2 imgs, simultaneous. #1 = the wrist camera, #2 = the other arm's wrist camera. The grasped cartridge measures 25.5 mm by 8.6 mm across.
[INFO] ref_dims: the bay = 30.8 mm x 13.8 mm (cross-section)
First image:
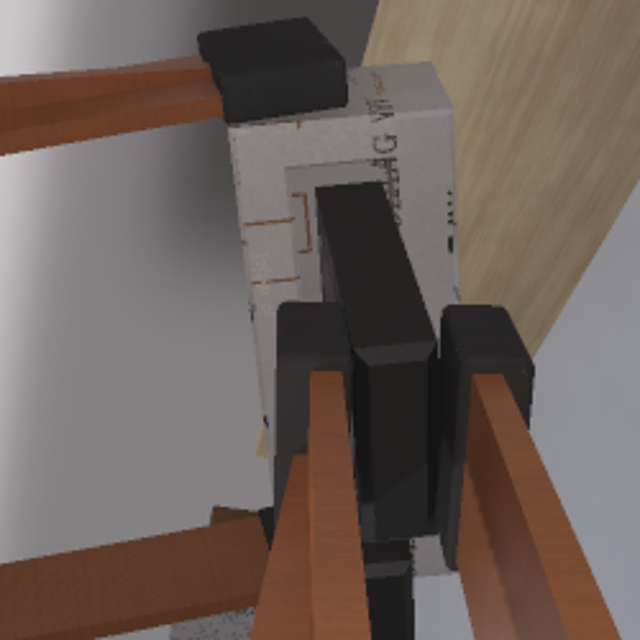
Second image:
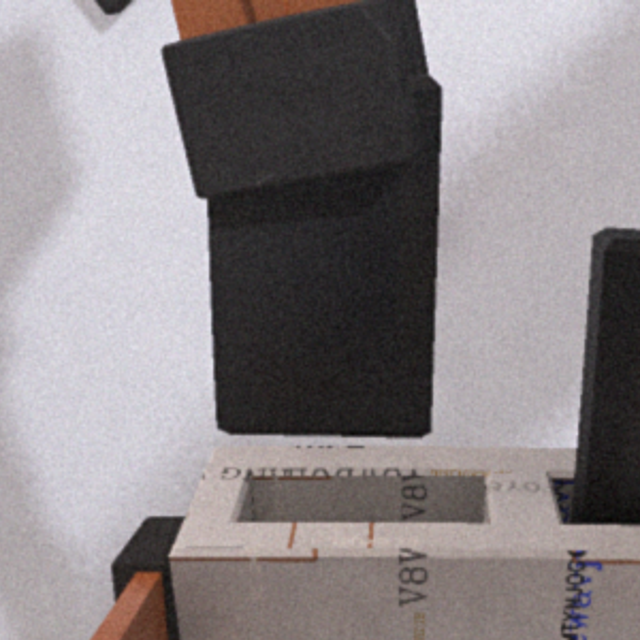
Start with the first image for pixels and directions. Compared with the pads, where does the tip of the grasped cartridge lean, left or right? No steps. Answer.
left

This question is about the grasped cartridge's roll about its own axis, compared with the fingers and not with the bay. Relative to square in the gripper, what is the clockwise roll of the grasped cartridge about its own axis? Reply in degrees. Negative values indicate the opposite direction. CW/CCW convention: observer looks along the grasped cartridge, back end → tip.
-5

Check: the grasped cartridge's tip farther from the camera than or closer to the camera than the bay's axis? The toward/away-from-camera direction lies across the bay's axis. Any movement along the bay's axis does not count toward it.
closer
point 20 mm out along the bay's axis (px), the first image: (361, 338)
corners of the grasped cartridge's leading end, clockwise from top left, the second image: (238, 418), (420, 421), (420, 438), (229, 435)
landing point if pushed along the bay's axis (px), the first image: (346, 237)
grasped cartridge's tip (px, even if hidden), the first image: (351, 266)

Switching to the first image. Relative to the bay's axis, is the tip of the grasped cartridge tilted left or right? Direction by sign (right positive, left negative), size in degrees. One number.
-2

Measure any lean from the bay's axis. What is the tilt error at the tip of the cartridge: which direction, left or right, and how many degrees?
Left, 2°
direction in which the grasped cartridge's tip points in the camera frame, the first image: [-0.06, -0.56, 0.83]

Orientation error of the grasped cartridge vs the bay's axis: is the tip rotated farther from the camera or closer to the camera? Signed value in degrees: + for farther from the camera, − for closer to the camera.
-1
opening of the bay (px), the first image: (348, 266)
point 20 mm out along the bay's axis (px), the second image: (363, 341)
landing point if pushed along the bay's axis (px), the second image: (328, 493)
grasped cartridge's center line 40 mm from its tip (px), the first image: (396, 442)
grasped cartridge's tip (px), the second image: (326, 427)
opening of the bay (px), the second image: (365, 494)
